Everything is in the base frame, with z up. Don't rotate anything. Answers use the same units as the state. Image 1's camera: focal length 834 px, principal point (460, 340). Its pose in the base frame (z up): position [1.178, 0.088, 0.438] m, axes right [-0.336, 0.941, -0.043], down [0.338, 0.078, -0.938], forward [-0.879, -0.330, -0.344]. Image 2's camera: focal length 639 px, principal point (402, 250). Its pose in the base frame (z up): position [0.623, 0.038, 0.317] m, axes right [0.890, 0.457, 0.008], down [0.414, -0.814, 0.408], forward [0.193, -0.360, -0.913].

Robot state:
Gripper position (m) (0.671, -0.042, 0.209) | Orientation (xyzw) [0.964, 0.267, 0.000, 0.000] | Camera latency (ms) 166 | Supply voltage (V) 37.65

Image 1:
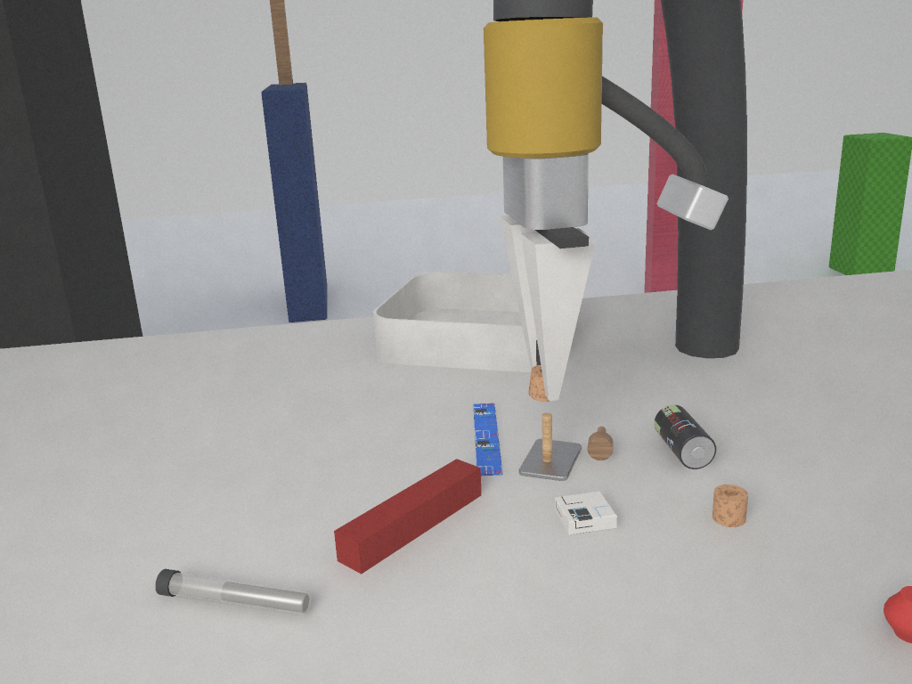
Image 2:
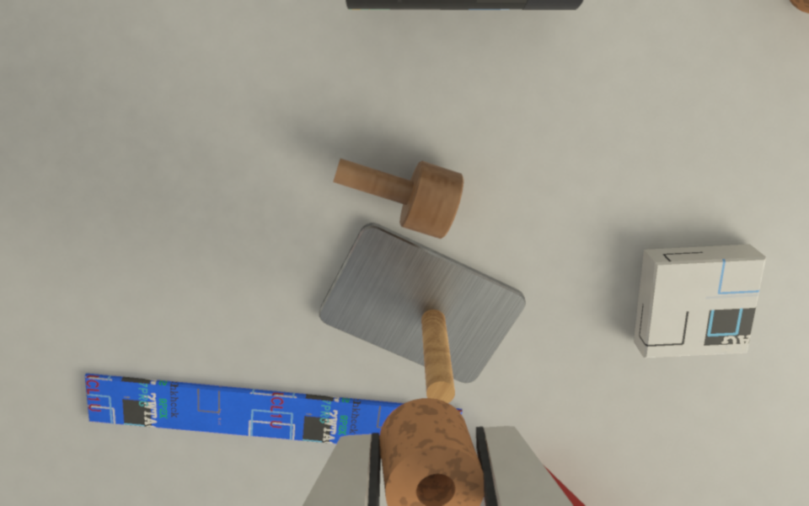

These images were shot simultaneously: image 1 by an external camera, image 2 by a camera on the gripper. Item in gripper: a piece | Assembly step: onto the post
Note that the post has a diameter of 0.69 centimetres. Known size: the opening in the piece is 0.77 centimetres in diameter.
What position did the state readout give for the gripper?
(0.671, -0.042, 0.209)
